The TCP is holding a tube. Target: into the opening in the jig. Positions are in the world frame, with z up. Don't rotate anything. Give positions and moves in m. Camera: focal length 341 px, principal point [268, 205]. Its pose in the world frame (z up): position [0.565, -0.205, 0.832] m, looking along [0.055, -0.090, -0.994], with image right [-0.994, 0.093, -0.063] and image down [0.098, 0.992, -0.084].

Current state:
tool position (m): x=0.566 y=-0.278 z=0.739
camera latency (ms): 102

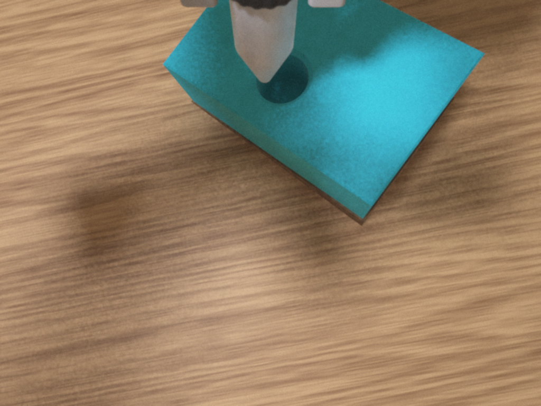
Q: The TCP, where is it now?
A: x=0.566 y=-0.278 z=0.739

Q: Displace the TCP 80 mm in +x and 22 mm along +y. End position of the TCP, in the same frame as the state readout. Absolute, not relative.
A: x=0.646 y=-0.256 z=0.739

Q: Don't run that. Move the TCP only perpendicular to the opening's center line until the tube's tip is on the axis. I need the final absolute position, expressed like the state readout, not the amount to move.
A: x=0.560 y=-0.284 z=0.739

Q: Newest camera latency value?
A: 102 ms
